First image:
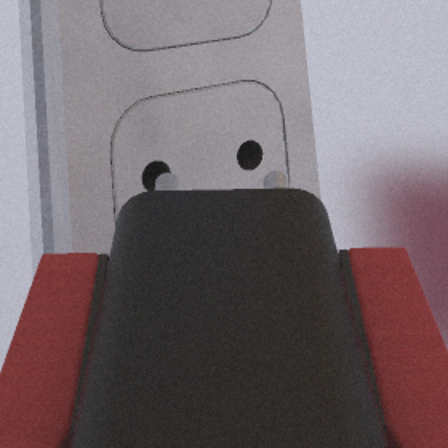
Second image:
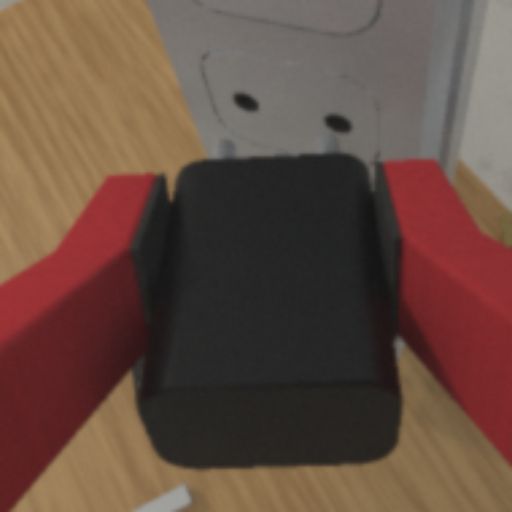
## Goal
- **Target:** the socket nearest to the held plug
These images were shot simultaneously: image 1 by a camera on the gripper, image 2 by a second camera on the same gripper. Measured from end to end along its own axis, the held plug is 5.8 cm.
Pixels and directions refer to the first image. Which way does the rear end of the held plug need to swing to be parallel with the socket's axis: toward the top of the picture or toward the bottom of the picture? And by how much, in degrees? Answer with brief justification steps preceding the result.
Leading end at x=221, y=181
30 mm back along its center line: x=225, y=327
If it were straight, that would be at x=309, y=248
The difference has a component of 76.4 px toward the bottom of the picture
At about 8.17 px/mm, that's 76.4 / 8.17 = 9.4 mm
Its rear end leans asin(9.4 / 30) = 18° that way, so its leading end points toward the top of the picture
Answer: Up, 18°

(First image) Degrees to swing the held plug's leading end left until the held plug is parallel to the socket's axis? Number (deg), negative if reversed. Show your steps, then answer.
Leading end at x=221, y=181
30 mm back along its center line: x=225, y=327
If it were straight, that would be at x=309, y=248
The difference has a component of 74.0 px left
At about 6.87 px/mm, that's 74.0 / 6.87 = 10.8 mm
Its rear end leans asin(10.8 / 30) = 21° that way, so its leading end points right
Answer: 21

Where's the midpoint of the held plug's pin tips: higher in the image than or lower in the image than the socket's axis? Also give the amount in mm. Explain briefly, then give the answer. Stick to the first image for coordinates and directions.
Leading end at x=221, y=181, socket at x=204, y=165
Gap along the axis ≈ 7.9 mm
Pushed straight in, it lands at x=205, y=168
Its miss has a component of 3.0 px toward the bottom of the picture
Scale that way ≈ 5.62 px/mm
Offset = 3.0 / 5.62 = 0.5 mm
Answer: Lower, 0.5 mm
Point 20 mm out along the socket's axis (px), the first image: x=250, y=200
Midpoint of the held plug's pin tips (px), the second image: x=275, y=143
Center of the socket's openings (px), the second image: x=291, y=112
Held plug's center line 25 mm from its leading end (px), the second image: x=274, y=240
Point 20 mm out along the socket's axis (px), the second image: x=251, y=198
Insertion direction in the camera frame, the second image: [0.36, -0.84, 0.39]
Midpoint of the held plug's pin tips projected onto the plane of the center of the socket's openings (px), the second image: x=290, y=111
